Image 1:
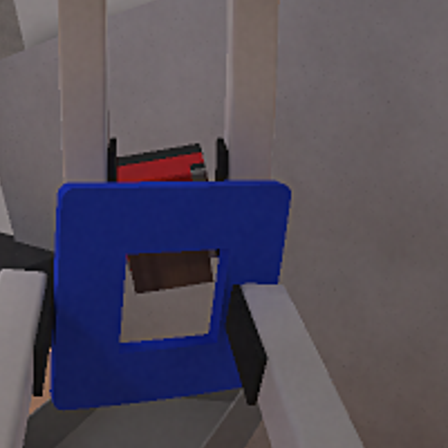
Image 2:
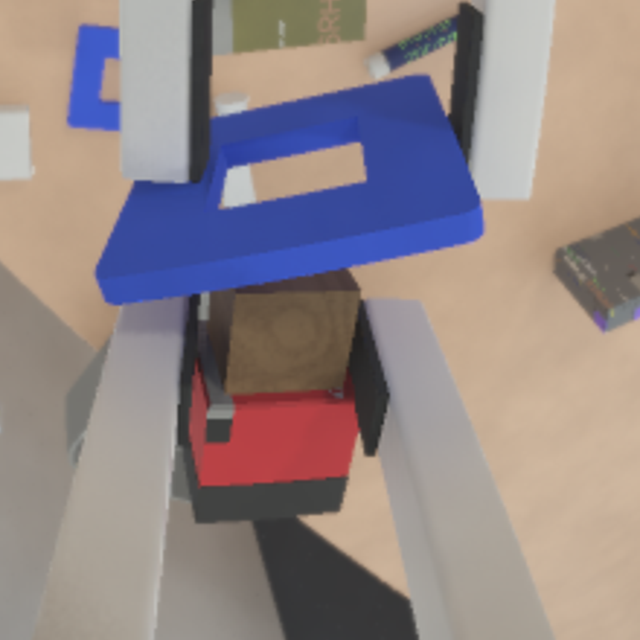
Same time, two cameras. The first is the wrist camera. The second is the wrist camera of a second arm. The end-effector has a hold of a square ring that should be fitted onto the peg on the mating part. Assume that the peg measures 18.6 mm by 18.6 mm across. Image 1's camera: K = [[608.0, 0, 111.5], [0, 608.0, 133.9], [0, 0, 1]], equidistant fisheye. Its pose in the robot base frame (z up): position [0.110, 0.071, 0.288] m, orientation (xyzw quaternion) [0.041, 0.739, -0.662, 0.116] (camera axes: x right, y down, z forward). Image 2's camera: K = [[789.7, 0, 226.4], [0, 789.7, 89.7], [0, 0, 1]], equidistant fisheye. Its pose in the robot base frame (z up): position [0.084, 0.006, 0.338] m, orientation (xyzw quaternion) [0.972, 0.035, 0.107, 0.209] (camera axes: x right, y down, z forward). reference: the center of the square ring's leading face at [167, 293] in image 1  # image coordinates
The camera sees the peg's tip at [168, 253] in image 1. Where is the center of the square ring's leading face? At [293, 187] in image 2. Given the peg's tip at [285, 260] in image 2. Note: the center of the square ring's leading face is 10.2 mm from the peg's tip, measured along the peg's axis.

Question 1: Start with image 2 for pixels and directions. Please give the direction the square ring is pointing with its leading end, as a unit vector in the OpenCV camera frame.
[0.26, 0.91, 0.31]
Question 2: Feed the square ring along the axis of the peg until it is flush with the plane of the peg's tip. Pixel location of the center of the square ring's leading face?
[285, 246]
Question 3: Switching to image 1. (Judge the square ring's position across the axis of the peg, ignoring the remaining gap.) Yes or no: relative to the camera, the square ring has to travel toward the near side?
Yes
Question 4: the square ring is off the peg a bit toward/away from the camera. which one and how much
away, 4.8 mm
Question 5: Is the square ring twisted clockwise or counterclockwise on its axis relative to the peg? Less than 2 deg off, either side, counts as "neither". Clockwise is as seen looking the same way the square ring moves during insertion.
Clockwise
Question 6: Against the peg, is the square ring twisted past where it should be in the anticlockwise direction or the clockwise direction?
clockwise
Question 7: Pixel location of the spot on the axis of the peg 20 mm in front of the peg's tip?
[170, 295]
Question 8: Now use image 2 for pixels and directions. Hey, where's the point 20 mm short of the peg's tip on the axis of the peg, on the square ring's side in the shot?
[300, 137]
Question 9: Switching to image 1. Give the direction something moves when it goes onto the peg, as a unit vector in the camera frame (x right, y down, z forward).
[0.06, -0.24, 0.97]
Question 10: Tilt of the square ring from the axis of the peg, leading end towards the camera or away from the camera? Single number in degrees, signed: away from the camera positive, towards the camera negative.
2
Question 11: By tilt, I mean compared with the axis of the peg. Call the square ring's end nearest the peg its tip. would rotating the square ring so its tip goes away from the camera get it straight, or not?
no
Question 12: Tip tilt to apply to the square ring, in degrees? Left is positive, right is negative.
-20°
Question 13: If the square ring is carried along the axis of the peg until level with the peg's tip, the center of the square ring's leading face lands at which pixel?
[166, 272]
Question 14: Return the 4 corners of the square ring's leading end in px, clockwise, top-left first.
[57, 182], [282, 179], [251, 375], [49, 399]
